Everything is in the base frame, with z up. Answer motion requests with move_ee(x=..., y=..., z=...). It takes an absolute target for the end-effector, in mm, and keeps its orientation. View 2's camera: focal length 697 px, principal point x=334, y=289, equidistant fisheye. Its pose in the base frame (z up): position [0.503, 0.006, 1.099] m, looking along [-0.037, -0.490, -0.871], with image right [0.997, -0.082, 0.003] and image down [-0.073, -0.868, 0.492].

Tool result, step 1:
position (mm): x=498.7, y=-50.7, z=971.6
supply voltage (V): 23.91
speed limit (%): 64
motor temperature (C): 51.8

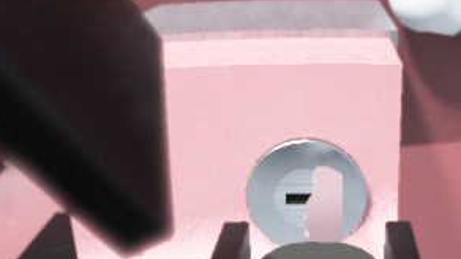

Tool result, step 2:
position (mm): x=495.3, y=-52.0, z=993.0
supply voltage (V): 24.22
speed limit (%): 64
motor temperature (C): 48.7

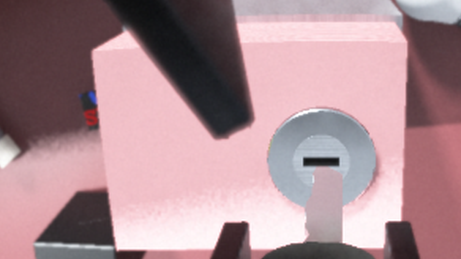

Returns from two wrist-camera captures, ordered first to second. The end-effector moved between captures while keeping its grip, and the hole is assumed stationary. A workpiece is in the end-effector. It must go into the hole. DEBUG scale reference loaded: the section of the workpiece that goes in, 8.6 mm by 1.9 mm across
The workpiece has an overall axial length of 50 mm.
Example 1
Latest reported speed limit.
64%
